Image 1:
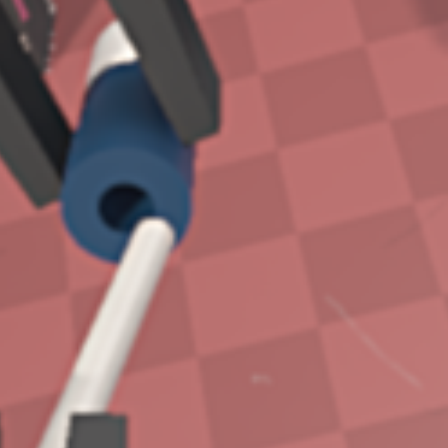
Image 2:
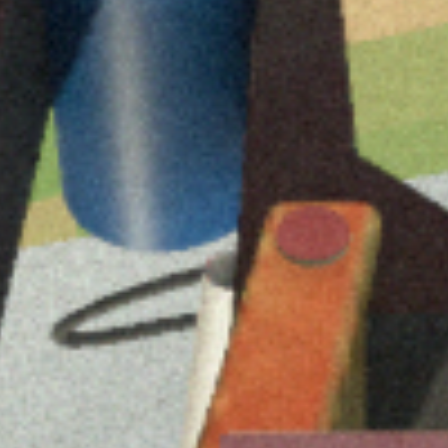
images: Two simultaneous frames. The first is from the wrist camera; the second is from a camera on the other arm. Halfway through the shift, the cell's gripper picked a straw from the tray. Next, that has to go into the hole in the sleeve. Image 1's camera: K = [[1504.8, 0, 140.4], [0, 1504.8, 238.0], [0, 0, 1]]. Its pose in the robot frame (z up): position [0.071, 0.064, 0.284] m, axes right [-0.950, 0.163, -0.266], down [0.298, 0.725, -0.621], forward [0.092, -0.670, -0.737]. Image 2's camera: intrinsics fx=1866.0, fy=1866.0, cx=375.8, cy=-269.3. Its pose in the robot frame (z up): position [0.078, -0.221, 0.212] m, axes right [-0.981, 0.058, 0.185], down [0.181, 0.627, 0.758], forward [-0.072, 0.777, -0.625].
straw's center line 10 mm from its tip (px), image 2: (219, 356)
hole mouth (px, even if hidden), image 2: (168, 175)
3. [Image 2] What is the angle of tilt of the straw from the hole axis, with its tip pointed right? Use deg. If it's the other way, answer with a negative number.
9
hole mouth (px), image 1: (126, 208)
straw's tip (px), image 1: (154, 236)
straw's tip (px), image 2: (231, 271)
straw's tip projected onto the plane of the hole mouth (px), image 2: (226, 173)
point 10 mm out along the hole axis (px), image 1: (120, 244)
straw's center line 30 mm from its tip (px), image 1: (98, 368)
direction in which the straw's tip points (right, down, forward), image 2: [0.14, -0.89, -0.43]
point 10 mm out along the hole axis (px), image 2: (175, 261)
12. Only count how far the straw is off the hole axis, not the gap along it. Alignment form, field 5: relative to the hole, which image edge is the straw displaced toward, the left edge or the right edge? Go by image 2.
Right edge
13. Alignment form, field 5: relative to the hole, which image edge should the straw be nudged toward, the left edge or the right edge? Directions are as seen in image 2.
Left edge
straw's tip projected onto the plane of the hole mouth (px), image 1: (159, 195)
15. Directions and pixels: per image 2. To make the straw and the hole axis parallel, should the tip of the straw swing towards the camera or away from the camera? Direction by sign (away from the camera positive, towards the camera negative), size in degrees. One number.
-2
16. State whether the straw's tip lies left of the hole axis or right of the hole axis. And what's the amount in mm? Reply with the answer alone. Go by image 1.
right, 4.2 mm
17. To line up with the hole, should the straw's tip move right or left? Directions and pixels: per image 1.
left
